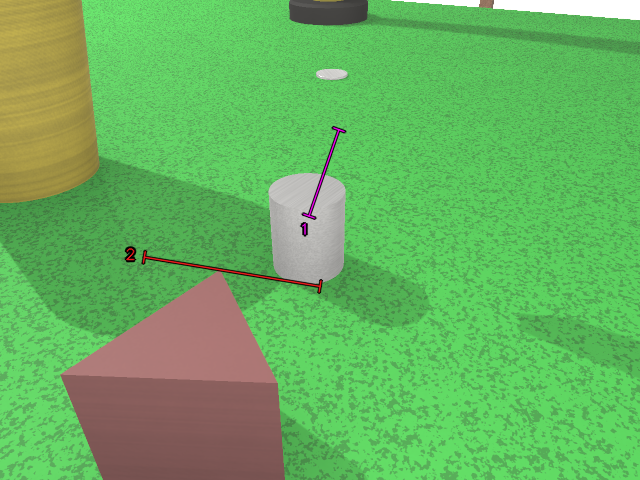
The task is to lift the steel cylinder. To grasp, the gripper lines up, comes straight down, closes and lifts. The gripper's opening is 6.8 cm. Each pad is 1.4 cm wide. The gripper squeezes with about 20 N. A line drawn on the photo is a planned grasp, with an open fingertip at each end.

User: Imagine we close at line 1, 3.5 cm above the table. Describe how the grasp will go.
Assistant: The fingers miss it, and close on air.

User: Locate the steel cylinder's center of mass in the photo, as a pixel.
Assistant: (307, 227)
